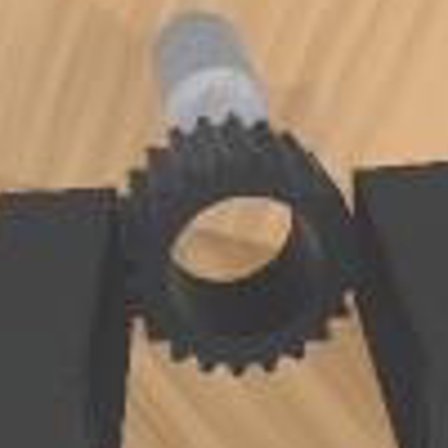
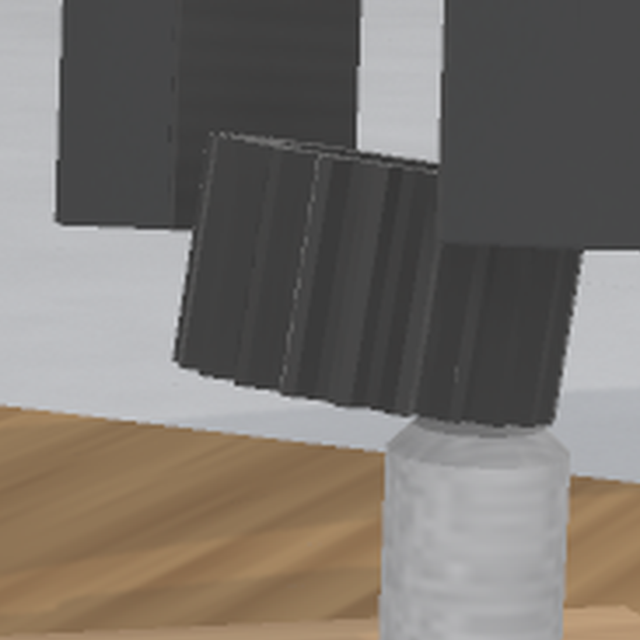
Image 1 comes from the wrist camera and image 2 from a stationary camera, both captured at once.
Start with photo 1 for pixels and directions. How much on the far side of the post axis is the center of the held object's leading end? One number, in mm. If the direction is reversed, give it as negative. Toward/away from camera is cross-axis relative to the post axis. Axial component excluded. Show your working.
Photo 1: leading end at [225, 217], post at [219, 123]
Photo 2: leading end at [362, 391], post at [479, 424]
Let g be the gap along the axis, d the offset away from photo 1's camera, and s the offset to the right in photo 1
s ≈ -2.7 mm
In photo 1 it looks 12.0 mm out along the axis: 0.43 g + 0.9 d + 0.02 s = 12.0
In photo 2 it looks 2.0 mm out along the axis: 0.98 g - 0.17 d - 0.11 s = 2.0
Solving: g = 3.8 mm, d = 11.6 mm
Answer: 11.6
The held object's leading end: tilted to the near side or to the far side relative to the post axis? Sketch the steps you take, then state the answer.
Leading end at [225, 217]
10 mm back along its center line: [236, 246]
If it were straight, that would be at [236, 258]
The difference has a component of 10.4 px to the near side
At about 6.93 px/mm, that's 10.4 / 6.93 = 1.5 mm
Its back end leans asin(1.5 / 10) = 9° that way, so its leading end points to the far side
Answer: far side
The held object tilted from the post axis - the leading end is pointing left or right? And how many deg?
left, 3°
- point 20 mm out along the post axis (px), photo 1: [242, 197]
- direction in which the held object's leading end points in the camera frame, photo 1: [-0.18, -0.19, 0.97]
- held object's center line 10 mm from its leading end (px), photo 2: [384, 257]
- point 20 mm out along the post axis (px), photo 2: [489, 162]
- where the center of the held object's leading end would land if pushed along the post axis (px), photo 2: [360, 440]
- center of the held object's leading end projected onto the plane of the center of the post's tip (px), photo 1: [221, 204]
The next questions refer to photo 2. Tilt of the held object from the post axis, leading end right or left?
left
